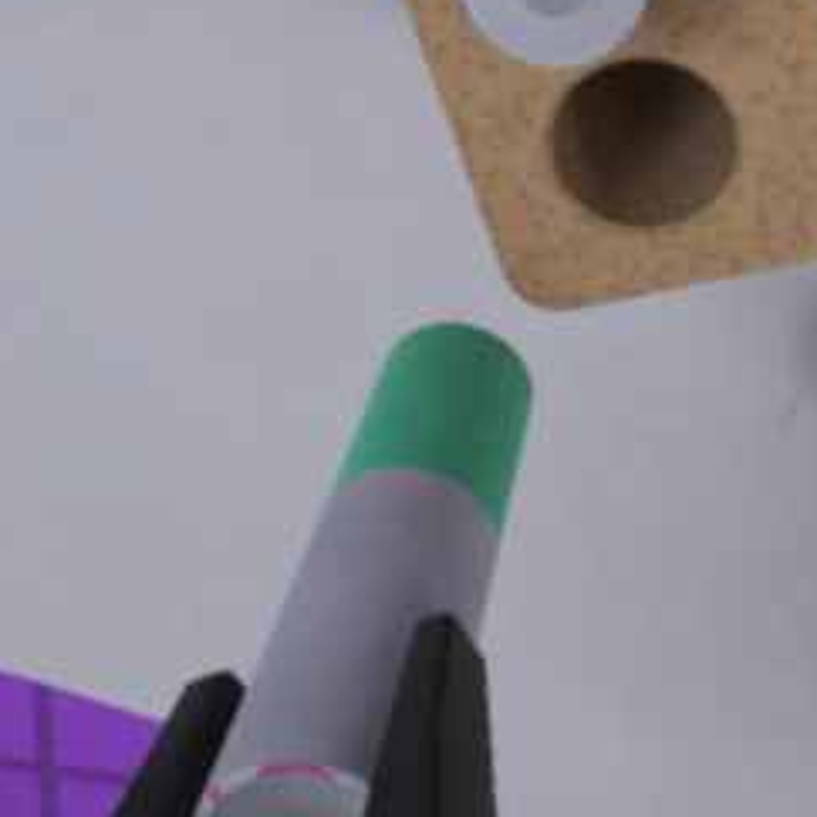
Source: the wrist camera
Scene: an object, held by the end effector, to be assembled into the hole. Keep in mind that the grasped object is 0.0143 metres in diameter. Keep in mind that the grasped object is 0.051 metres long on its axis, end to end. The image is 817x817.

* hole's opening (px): (643, 148)
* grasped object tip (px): (457, 386)
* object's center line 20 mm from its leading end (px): (412, 528)
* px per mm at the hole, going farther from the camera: 9.9
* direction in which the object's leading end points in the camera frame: [0.08, -0.42, 0.91]
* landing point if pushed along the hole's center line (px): (473, 330)
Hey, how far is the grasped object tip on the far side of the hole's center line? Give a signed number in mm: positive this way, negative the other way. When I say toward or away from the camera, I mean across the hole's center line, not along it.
23.2
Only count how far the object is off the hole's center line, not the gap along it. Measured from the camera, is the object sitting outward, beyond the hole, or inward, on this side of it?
Outward
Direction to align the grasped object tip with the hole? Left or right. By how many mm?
12.2 mm right
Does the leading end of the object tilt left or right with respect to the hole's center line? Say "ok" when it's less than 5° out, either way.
ok
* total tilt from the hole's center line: 1°
